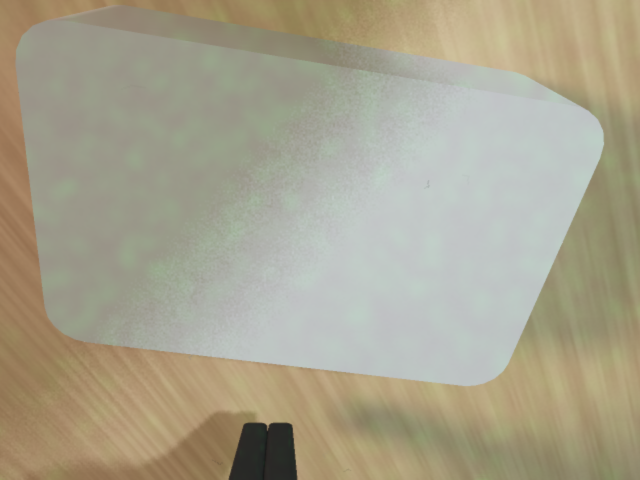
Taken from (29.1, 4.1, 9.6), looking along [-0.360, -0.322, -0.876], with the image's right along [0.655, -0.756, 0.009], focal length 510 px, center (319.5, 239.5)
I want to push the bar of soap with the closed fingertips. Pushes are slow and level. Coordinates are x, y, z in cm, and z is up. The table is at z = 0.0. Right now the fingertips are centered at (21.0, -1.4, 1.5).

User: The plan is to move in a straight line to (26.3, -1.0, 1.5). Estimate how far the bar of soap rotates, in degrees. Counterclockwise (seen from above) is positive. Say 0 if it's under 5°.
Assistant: 23
